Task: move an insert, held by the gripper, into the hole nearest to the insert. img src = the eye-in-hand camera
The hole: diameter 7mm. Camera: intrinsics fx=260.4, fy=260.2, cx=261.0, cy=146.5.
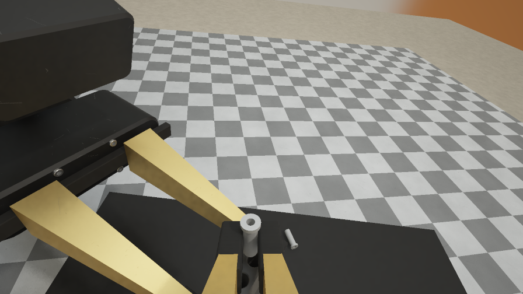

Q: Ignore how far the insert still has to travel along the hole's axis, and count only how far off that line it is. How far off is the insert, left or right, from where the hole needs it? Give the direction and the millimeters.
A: 2.0 mm left
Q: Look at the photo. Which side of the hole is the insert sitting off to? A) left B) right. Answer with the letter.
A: A
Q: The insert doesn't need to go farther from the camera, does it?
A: No, it doesn't.
